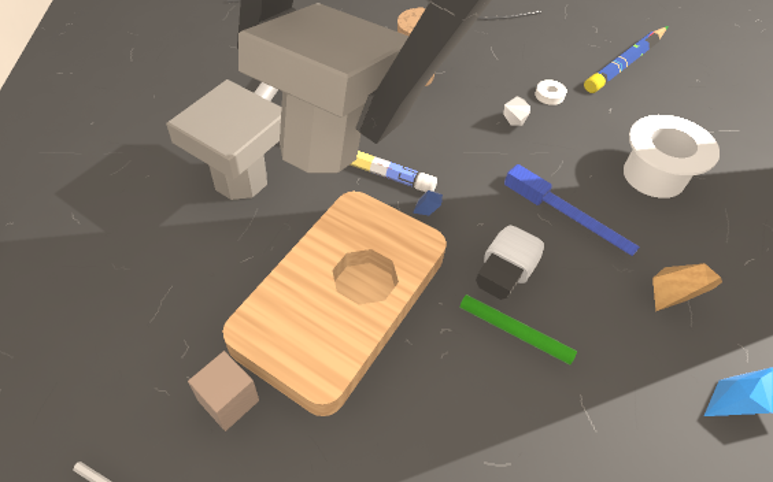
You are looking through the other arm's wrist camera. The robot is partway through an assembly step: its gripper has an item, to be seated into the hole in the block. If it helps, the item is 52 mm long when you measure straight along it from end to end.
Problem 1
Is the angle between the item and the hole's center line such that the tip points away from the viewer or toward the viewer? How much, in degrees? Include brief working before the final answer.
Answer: Tip at [317, 153]
50 mm back along its center line: [330, 39]
If it were straight, that would be at [312, 53]
The difference has a component of 16.4 px away from the viewer
At about 1.63 px/mm, that's 16.4 / 1.63 = 10.1 mm
Its top leans asin(10.1 / 50) = 12° that way, so its tip points toward the viewer
=> Toward, 12°
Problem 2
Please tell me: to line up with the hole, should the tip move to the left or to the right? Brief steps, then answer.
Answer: Tip at [317, 153], hole at [365, 276]
Gap along the axis ≈ 73.1 mm
Pushed straight in, it lands at [322, 253]
Its miss has a component of 42.3 px to the left
Scale that way ≈ 1.94 px/mm
Offset = 42.3 / 1.94 = 21.8 mm
=> Right
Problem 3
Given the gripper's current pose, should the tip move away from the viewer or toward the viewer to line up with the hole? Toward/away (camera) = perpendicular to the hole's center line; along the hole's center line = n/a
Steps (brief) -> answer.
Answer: Tip at [317, 153], hole at [365, 276]
Gap along the axis ≈ 73.1 mm
Pushed straight in, it lands at [322, 253]
Its miss has a component of 23.1 px away from the viewer
Scale that way ≈ 1.6 px/mm
Offset = 23.1 / 1.6 = 14.4 mm
=> Toward
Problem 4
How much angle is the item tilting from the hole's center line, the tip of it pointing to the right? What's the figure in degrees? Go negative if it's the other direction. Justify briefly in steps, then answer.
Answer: Tip at [317, 153]
50 mm back along its center line: [330, 39]
If it were straight, that would be at [312, 53]
The difference has a component of 17.4 px to the right
At about 2.75 px/mm, that's 17.4 / 2.75 = 6.3 mm
Its top leans asin(6.3 / 50) = 7° that way, so its tip points to the left
=> -7
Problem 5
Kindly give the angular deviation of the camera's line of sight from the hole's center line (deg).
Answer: 33°
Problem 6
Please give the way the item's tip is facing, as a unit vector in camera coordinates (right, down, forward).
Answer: [-0.11, 0.76, 0.64]
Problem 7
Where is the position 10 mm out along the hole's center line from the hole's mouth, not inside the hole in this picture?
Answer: [365, 264]
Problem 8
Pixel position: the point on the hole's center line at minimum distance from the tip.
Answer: [369, 177]
